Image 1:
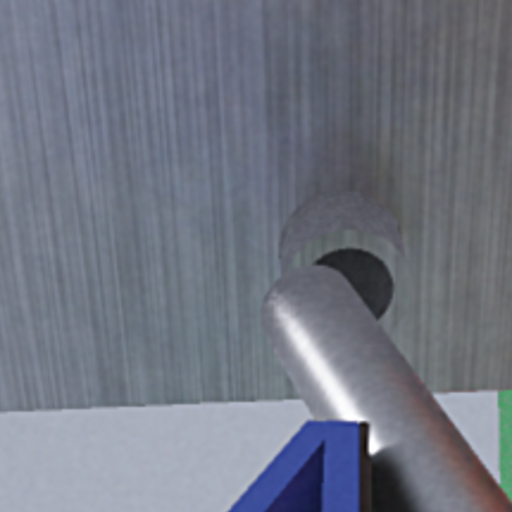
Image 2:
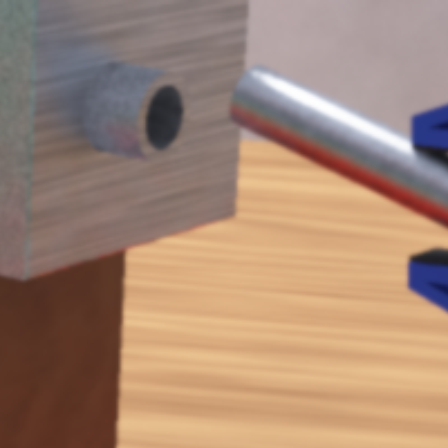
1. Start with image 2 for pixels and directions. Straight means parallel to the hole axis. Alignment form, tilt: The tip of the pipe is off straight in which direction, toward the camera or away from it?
The tip is off straight by 4° toward the camera.

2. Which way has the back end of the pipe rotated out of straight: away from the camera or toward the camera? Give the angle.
Away from the camera, 4°

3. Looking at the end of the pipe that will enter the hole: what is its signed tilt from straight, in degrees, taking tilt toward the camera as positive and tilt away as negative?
4°

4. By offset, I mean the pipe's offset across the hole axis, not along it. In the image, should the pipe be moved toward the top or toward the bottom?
Bottom

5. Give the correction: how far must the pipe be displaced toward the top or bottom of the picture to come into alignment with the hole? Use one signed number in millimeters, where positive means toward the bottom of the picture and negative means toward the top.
+4.9 mm

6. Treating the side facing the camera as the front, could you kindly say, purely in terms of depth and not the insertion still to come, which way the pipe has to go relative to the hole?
Toward the front

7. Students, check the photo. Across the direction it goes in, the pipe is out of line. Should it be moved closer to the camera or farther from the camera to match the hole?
Closer

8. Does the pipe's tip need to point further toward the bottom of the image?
Yes

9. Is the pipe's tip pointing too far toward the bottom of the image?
No

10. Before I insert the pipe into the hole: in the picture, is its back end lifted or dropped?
Dropped
